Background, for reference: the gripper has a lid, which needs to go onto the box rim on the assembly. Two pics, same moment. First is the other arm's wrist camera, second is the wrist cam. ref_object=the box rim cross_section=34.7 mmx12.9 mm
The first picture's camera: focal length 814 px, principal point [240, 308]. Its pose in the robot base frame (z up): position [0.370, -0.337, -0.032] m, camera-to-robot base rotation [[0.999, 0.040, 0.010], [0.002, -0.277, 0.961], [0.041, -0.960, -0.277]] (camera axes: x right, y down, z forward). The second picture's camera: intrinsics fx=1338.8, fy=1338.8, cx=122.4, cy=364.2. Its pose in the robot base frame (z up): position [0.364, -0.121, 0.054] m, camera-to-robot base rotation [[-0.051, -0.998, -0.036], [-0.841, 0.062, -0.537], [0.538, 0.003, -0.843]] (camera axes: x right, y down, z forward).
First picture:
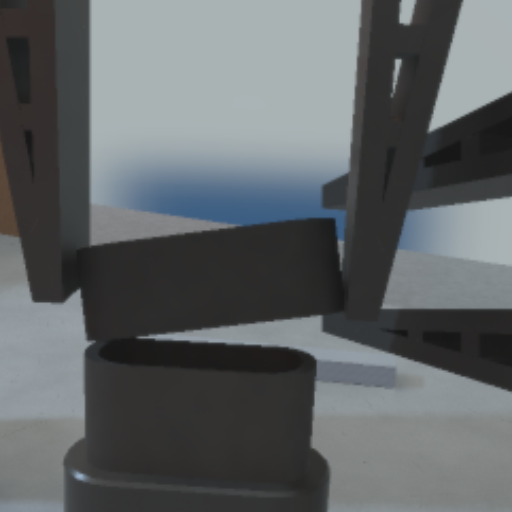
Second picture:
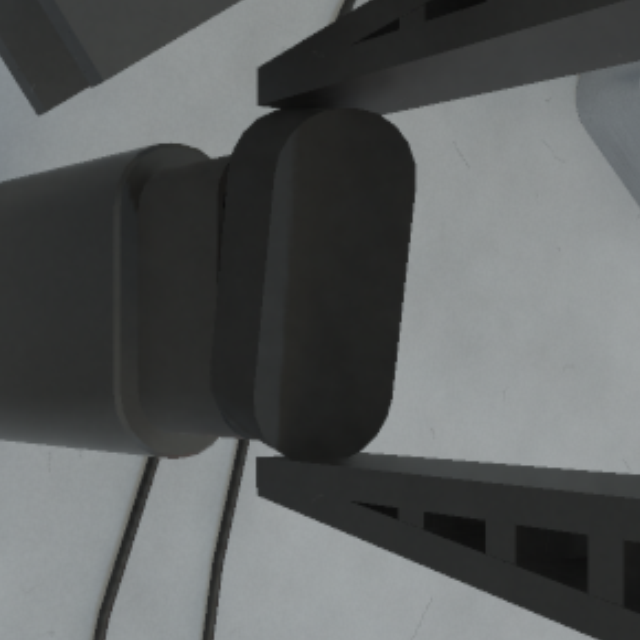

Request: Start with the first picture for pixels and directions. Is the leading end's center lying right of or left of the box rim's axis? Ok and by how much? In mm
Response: 2.2 mm right
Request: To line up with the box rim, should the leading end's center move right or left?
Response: Left
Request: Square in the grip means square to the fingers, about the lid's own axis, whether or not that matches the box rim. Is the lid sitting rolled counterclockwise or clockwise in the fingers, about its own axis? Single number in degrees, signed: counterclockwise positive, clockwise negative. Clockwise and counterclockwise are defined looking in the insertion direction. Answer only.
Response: -1
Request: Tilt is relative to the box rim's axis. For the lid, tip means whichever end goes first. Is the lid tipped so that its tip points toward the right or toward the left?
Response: Its tip points toward the right.
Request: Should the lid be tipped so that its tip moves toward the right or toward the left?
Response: Its tip should move toward the left.
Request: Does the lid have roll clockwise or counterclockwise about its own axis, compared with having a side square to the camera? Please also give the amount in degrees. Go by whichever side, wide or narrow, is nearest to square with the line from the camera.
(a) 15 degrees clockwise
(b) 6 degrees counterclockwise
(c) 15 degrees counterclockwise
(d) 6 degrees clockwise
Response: d
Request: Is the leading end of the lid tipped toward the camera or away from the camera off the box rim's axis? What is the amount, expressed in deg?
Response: 16 degrees toward
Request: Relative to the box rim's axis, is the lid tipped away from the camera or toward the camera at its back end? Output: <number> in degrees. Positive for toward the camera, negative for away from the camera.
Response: -16
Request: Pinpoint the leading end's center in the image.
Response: [216, 326]
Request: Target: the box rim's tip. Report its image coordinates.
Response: [200, 355]
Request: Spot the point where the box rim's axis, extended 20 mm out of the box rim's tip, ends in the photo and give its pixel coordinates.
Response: [204, 223]
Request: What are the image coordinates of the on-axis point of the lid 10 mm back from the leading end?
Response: [208, 259]
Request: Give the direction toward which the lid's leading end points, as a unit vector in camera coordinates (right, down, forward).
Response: [0.12, 0.99, 0.01]
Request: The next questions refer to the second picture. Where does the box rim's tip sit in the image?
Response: [260, 295]
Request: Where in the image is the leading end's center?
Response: [284, 275]
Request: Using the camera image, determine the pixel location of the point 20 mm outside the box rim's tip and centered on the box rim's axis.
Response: [376, 287]
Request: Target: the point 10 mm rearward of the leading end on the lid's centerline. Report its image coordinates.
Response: [321, 285]
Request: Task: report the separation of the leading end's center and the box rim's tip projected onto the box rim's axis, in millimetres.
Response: 4.7
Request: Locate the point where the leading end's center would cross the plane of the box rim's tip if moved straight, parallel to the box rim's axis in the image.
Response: [259, 277]
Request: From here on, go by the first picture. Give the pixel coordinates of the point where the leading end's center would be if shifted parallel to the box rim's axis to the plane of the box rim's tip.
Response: [215, 356]
